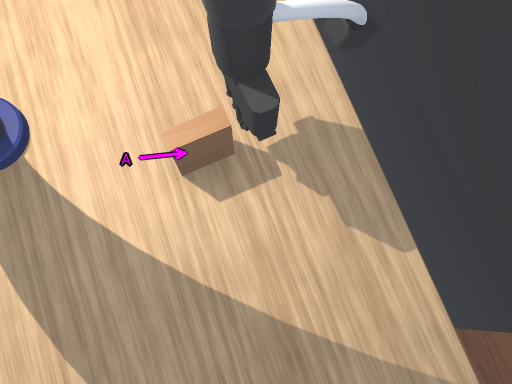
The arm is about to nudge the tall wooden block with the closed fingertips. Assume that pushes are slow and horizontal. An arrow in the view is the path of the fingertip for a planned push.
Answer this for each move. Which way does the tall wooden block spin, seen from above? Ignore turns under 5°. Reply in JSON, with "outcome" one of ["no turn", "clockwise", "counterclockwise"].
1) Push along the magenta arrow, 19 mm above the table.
{"outcome": "no turn"}
